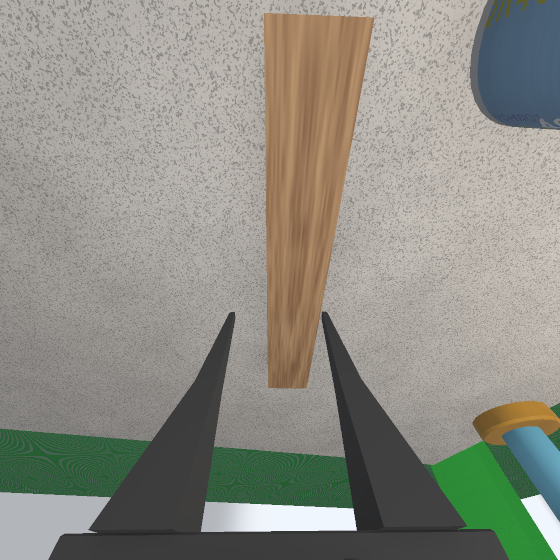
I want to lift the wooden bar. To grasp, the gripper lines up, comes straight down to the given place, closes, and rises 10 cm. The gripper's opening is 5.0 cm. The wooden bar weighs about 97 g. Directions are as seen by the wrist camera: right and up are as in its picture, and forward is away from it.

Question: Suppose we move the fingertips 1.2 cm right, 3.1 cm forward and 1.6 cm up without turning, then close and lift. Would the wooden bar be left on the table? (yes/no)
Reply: no

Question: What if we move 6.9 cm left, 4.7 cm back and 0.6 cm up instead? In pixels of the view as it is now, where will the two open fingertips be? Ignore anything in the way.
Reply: [23, 317] and [159, 316]

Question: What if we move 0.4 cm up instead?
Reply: [235, 308] and [321, 307]

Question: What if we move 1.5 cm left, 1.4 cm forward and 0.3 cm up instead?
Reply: [215, 306] and [294, 306]

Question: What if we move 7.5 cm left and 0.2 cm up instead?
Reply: [104, 310] and [191, 310]
